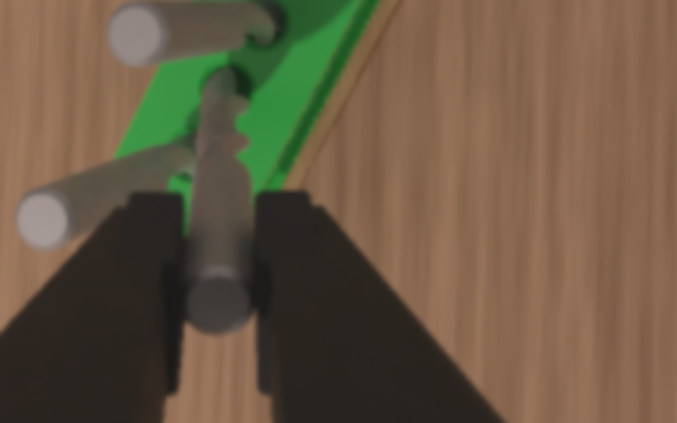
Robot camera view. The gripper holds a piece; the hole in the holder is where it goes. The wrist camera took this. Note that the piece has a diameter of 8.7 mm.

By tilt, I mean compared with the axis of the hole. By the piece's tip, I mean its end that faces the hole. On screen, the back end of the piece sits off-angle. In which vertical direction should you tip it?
Up
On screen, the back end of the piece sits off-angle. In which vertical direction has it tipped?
Down
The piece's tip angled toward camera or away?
away
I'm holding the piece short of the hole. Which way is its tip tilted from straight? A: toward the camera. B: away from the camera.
B
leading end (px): (225, 89)
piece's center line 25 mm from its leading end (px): (223, 128)
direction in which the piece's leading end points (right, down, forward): [-0.02, -0.22, 0.97]
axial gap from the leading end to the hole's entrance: 1.0 mm
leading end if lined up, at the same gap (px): (225, 89)
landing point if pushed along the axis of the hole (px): (226, 88)
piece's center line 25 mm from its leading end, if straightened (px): (186, 100)
